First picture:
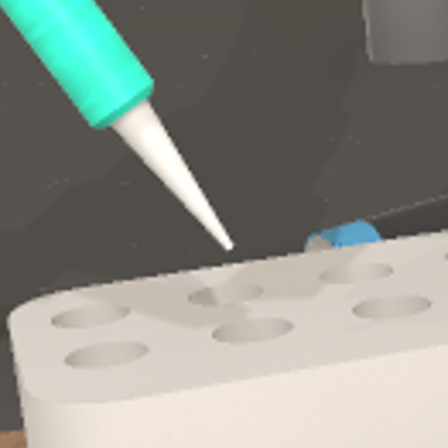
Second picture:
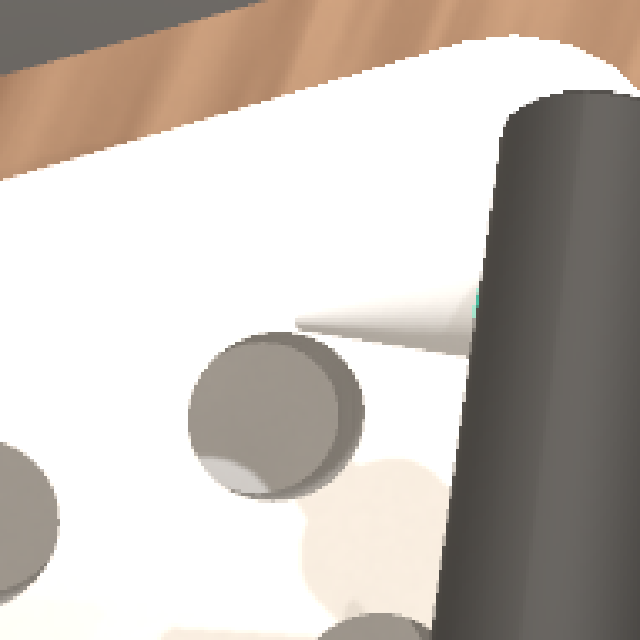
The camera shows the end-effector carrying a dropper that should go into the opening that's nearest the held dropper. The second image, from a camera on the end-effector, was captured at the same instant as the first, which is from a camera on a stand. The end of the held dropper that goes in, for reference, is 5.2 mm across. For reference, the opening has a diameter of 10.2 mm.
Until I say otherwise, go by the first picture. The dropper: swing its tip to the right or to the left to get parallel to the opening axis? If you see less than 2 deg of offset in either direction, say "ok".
left
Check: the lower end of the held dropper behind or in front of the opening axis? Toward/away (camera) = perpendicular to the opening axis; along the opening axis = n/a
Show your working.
Tip at (230, 248), opening at (252, 330)
Gap along the axis ≈ 12.0 mm
Pushed straight in, it lands at (241, 343)
Its miss has a component of 12.0 px toward the viewer
Scale that way ≈ 2.4 px/mm
Offset = 12.0 / 2.4 = 5.0 mm
So: in front
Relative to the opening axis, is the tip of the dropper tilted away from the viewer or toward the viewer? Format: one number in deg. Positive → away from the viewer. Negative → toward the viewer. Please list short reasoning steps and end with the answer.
If it were straight, the dropper would be seen about 76° from end-on
It's seen about 84° from end-on
Its rear end leans 84 - 76 = 8° away from the viewer, so its tip points toward the viewer
So: -8
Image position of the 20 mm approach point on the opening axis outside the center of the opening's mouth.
(234, 172)
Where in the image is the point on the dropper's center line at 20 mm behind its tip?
(128, 111)
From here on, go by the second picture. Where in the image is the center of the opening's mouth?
(277, 416)
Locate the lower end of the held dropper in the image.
(302, 322)
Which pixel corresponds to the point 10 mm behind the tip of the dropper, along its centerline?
(412, 319)
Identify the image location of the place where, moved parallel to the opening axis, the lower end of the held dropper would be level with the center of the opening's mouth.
(289, 330)
